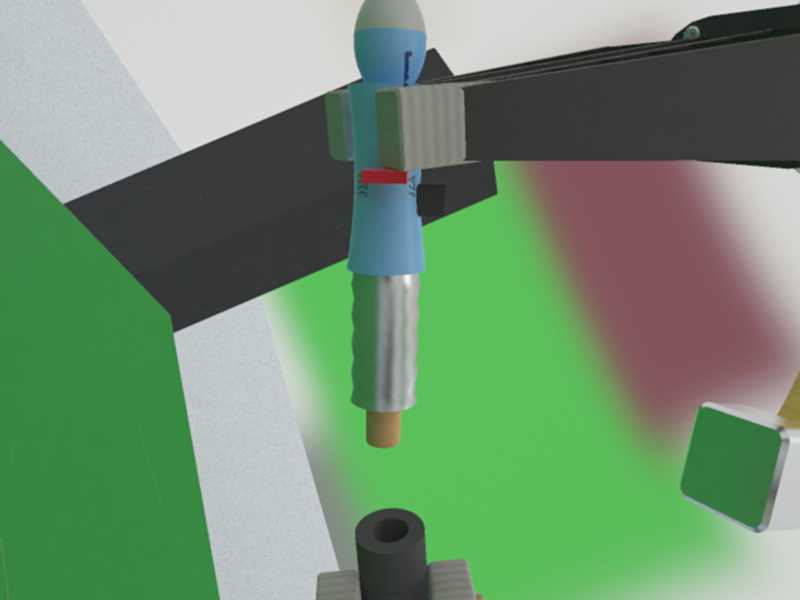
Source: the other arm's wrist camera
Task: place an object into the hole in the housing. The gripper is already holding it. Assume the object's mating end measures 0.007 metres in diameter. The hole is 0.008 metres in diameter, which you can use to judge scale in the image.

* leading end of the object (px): (382, 441)
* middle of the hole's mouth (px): (389, 529)
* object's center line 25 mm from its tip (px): (385, 323)
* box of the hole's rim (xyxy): [371, 518, 408, 542]
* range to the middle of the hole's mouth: 14.8 cm
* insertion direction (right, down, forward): [0.06, 0.95, 0.32]
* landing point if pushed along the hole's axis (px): (389, 529)
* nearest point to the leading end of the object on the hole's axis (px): (382, 441)
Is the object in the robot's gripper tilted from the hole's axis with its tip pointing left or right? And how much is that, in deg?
5 degrees left
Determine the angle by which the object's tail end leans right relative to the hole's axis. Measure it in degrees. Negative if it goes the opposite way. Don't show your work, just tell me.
5
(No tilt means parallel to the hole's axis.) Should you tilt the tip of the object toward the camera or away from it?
away
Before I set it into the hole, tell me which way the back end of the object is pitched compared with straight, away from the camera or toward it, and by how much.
Away from the camera by 6°
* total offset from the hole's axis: 0.1 mm
